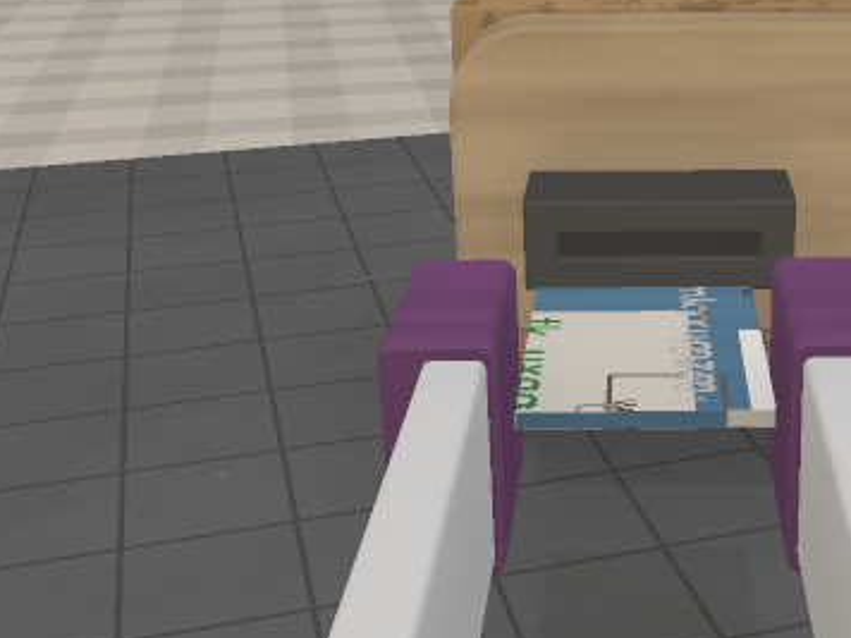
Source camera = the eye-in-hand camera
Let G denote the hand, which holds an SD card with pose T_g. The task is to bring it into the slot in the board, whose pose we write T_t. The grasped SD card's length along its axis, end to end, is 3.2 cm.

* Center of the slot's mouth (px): (659, 246)
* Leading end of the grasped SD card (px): (644, 295)
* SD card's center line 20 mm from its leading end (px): (645, 366)
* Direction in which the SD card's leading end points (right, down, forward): [-0.02, -0.33, 0.94]
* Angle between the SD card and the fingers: 0 degrees
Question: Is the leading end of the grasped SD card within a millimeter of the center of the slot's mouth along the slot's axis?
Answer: No
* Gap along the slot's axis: 17.2 mm
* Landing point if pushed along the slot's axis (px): (644, 245)
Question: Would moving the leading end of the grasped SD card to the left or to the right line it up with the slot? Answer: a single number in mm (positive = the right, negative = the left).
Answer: 1.9
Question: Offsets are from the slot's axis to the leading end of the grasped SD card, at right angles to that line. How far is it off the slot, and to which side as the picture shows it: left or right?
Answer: 1.9 mm to the left
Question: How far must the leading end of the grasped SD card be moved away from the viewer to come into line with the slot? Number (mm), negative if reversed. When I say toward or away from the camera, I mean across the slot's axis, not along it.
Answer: 0.2
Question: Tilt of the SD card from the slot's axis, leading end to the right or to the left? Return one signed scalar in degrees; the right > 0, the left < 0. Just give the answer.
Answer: 0
